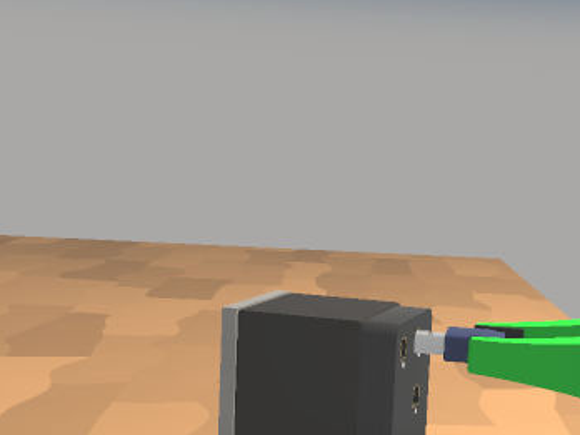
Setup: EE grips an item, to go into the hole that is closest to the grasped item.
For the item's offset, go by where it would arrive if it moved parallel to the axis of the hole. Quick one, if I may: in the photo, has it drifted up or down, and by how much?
Up, 3.4 mm
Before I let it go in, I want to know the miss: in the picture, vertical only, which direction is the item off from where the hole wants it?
Up
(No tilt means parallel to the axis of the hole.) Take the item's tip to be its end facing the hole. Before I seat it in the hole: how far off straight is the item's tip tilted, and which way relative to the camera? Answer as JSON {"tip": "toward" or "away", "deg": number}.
{"tip": "toward", "deg": 7.3}
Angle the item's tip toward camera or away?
away
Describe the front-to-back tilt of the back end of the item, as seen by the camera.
Leaning away from the camera
